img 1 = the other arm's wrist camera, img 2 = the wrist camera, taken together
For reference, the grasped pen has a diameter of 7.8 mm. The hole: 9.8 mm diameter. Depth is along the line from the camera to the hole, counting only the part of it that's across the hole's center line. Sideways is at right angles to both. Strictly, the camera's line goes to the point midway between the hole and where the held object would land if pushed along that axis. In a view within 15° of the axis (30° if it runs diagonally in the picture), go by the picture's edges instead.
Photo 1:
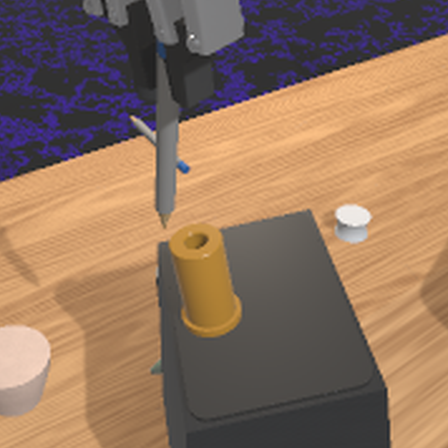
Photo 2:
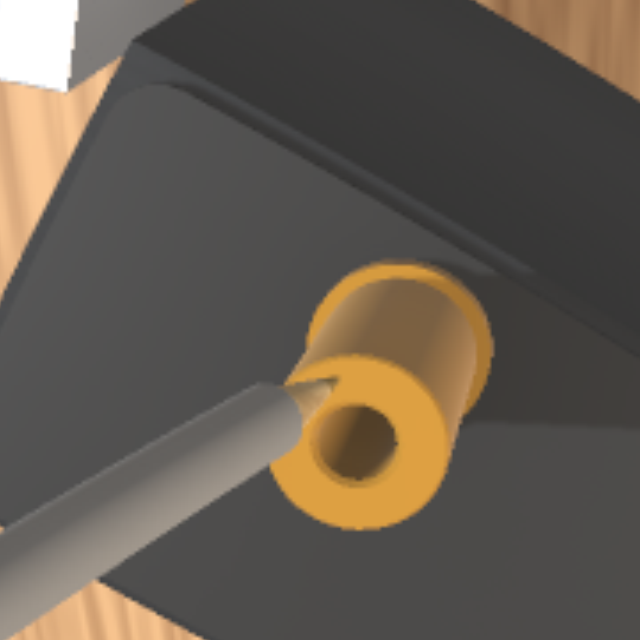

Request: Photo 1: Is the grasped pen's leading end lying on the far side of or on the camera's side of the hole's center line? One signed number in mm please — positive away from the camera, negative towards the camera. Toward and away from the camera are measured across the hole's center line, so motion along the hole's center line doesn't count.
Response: -5.9
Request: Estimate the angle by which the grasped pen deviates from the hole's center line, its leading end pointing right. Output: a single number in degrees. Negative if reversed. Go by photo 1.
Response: -10
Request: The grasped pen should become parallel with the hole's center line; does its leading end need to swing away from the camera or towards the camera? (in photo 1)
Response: Towards
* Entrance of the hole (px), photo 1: [195, 240]
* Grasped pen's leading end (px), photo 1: [164, 228]
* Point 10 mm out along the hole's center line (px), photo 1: [191, 221]
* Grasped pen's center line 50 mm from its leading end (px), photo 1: [166, 145]
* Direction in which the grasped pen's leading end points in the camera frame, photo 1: [-0.03, 0.66, 0.75]
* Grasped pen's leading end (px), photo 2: [336, 379]
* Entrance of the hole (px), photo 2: [356, 444]
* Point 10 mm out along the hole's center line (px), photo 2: [343, 473]
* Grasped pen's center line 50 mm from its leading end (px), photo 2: [57, 550]
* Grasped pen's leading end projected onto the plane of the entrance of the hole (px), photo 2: [356, 344]
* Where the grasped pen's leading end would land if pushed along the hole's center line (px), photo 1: [171, 255]
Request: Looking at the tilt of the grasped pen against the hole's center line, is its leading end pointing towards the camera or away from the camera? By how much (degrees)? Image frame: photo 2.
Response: Towards, 9°
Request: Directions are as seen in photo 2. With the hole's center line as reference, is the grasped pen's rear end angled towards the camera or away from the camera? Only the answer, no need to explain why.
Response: Away
